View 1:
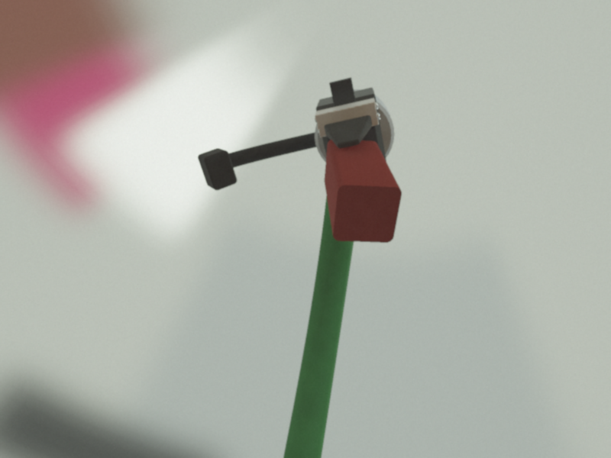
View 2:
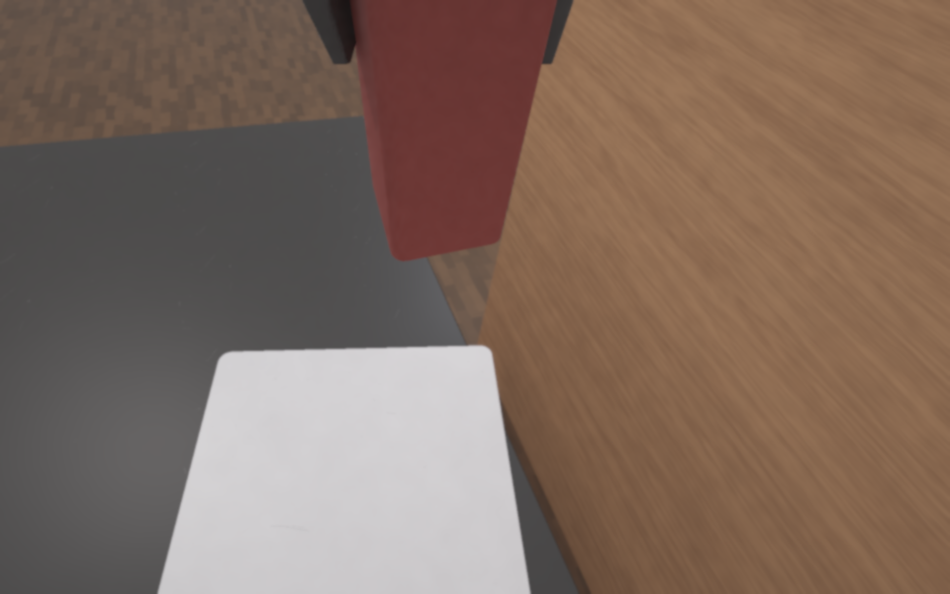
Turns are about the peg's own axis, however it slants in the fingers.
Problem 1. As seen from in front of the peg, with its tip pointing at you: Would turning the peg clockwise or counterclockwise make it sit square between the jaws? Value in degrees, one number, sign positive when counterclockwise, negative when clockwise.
17
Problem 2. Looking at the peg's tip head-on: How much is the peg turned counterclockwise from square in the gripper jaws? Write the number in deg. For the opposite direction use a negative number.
-17
